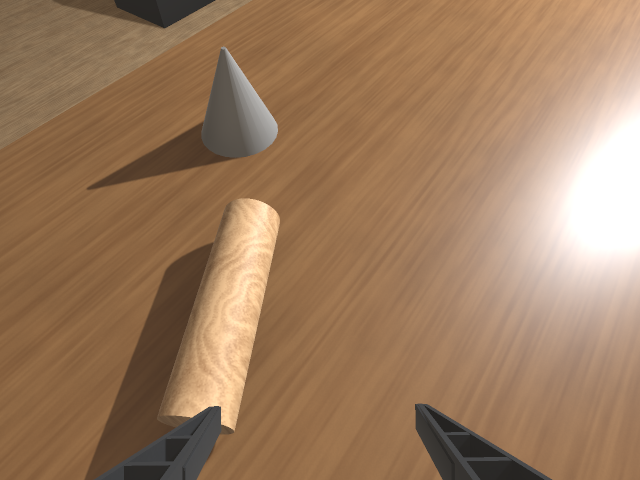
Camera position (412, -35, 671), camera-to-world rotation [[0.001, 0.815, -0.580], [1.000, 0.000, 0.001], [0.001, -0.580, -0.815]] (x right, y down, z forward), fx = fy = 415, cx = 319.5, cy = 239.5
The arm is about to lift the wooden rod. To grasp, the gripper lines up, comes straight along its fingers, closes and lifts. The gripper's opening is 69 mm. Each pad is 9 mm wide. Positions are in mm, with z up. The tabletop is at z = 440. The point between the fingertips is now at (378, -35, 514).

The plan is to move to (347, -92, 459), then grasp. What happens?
It's held firmly, and lifts cleanly.
